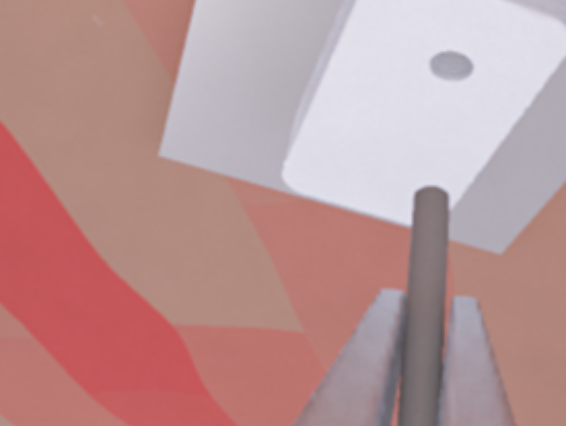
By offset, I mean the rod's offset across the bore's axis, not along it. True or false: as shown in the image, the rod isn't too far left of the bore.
False
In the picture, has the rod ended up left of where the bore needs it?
Yes
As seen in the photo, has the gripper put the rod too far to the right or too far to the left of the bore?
It has put it too far to the left.
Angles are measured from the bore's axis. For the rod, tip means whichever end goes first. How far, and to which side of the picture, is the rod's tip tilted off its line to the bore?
3° to the left
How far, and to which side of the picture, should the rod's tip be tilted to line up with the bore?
3° to the right
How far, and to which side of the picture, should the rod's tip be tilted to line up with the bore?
3° to the right
